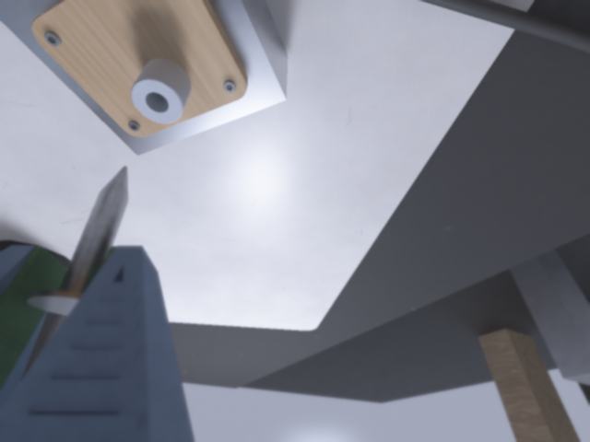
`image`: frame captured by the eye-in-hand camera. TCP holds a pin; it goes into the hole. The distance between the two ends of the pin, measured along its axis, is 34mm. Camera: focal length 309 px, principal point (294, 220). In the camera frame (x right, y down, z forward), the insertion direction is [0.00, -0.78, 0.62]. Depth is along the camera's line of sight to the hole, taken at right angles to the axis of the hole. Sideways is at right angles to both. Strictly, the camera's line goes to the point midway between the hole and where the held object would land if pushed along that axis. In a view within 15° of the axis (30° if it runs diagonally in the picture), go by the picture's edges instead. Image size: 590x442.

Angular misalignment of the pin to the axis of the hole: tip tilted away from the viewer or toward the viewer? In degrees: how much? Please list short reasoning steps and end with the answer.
If it were straight, the pin would be seen about 49° from end-on
It's seen about 55° from end-on
Its tail end leans 55 - 49 = 6° away from the viewer, so its tip points toward the viewer
Answer: toward, 6°

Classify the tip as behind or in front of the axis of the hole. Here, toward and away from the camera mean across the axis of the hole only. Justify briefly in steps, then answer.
Tip at (125, 167), hole at (157, 102)
Gap along the axis ≈ 28.7 mm
Pushed straight in, it lands at (158, 101)
Its miss has a component of 1.7 px toward the viewer
Scale that way ≈ 2.7 px/mm
Offset = 1.7 / 2.7 = 0.6 mm
Answer: in front

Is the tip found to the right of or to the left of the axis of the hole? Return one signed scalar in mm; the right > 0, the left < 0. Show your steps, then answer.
Tip at (125, 167), hole at (157, 102)
Gap along the axis ≈ 28.7 mm
Pushed straight in, it lands at (158, 101)
Its miss has a component of 1.1 px to the right
Scale that way ≈ 3.89 px/mm
Offset = 1.1 / 3.89 = 0.3 mm
Answer: 0.3

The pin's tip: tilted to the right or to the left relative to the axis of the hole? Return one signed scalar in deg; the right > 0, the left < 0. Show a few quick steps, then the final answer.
Tip at (125, 167)
30 mm back along its center line: (79, 288)
If it were straight, that would be at (67, 280)
The difference has a component of 14.4 px to the right
At about 6.38 px/mm, that's 14.4 / 6.38 = 2.3 mm
Its tail end leans asin(2.3 / 30) = 4° that way, so its tip points to the left
Answer: -4

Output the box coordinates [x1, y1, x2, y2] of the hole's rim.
[145, 92, 168, 112]

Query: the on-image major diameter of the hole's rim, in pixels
26 px

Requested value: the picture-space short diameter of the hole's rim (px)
18 px

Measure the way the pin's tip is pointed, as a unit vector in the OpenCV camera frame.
[0.00, -0.85, 0.52]

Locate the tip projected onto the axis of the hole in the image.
(123, 168)
